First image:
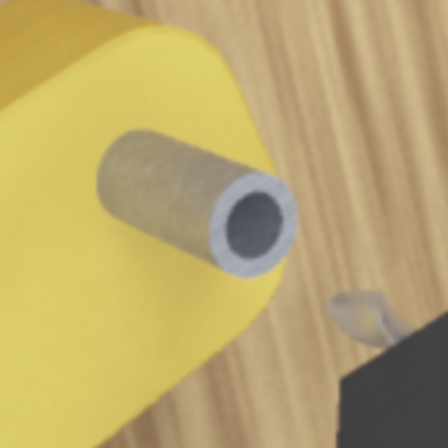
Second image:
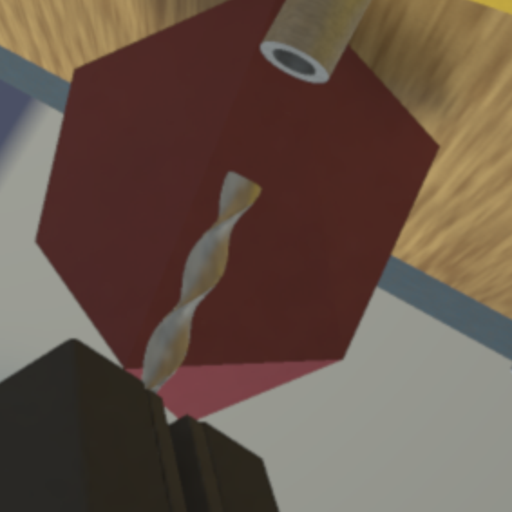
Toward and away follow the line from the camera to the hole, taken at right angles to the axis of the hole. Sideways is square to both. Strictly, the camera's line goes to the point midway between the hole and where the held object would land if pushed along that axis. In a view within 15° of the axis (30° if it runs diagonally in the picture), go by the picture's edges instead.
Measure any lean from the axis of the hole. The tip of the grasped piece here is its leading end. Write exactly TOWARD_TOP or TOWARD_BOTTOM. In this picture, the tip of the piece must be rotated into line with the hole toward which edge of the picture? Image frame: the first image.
TOWARD_BOTTOM
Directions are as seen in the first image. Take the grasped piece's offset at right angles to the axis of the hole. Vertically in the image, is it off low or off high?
Low
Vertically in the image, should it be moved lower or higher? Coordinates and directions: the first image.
Higher
